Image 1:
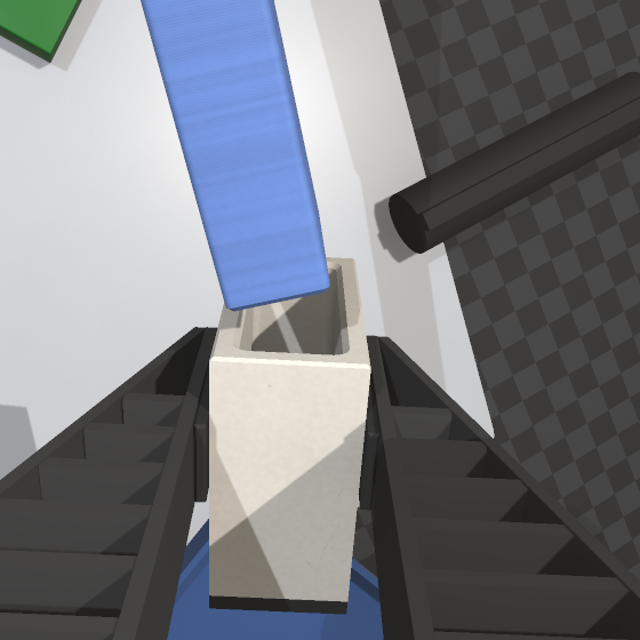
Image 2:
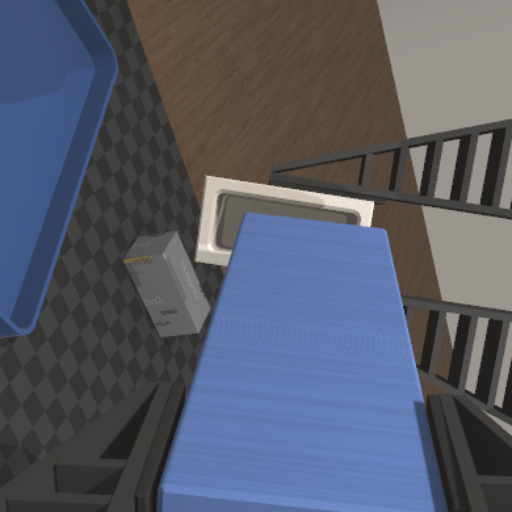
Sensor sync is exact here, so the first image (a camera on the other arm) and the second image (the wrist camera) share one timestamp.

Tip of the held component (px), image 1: (279, 258)
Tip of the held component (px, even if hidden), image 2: (312, 246)
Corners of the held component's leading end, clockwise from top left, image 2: (246, 214), (383, 230), (375, 277), (242, 261)
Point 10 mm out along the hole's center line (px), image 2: (284, 232)
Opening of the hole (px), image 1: (293, 300)
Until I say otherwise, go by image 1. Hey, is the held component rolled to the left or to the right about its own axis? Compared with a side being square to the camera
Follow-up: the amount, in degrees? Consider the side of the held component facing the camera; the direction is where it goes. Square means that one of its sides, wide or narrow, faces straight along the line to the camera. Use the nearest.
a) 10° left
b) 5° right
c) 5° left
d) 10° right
c
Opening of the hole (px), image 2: (284, 231)
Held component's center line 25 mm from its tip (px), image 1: (228, 46)
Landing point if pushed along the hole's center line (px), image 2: (311, 245)
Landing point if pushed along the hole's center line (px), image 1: (276, 318)
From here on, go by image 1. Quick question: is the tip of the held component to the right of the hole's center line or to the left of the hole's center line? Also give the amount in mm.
Left, 2.1 mm
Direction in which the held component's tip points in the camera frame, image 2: [0.02, -0.43, 0.90]
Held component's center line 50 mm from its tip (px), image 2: (308, 336)
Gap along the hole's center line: 8.0 mm
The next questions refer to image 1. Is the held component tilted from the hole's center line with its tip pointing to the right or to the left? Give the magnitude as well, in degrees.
Right, 15°
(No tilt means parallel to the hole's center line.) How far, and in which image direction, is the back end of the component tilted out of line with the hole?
15° to the left
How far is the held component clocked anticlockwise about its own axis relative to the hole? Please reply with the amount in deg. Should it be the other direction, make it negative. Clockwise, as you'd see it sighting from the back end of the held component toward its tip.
2
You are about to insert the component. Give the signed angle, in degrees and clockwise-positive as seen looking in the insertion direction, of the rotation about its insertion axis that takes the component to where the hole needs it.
+2°
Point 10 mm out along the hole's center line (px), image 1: (297, 228)
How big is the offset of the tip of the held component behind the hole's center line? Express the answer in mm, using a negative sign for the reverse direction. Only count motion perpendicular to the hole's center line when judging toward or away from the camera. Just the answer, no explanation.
-6.2
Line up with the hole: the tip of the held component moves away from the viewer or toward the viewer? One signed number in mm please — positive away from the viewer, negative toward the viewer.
6.2
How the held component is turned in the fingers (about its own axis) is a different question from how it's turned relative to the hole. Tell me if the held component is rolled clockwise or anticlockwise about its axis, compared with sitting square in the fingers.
Clockwise
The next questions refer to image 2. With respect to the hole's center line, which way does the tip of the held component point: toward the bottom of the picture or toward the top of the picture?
Up
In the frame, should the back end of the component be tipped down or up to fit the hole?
up
